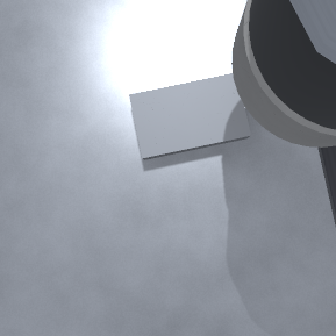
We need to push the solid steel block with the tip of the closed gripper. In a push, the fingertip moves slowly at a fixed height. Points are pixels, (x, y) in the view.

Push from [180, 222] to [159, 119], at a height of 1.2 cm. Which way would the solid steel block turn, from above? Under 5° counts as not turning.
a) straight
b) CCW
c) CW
c
